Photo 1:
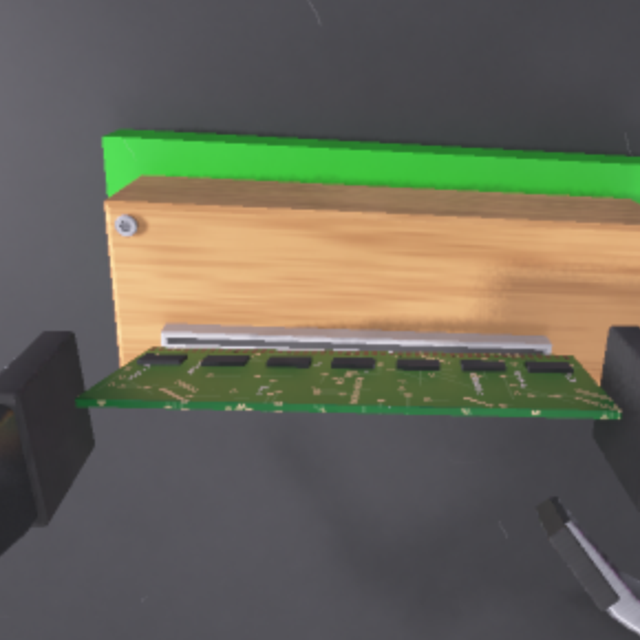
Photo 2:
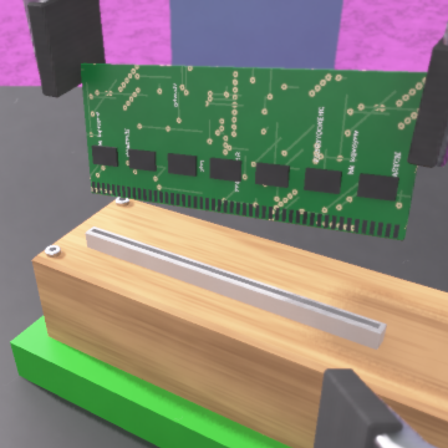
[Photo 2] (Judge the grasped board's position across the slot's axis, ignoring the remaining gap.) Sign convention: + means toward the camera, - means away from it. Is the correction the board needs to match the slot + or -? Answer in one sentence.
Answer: The correction is +.
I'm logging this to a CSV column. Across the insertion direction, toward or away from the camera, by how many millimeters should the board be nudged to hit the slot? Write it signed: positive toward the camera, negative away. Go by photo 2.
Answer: 5
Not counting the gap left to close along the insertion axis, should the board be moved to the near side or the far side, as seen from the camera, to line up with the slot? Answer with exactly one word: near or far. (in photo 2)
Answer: near
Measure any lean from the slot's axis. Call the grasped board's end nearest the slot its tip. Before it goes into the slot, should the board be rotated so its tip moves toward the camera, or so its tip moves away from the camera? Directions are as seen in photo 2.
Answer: It should be rotated so its tip moves away from the camera.
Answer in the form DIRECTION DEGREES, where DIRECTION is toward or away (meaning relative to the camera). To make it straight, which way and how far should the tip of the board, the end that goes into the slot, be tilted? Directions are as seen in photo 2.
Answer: away 11
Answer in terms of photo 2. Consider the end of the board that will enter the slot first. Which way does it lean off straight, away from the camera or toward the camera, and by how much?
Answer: Toward the camera, 11°
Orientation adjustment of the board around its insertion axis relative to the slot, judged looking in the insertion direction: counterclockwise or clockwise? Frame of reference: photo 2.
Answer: clockwise
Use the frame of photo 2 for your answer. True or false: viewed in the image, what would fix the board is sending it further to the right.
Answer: False
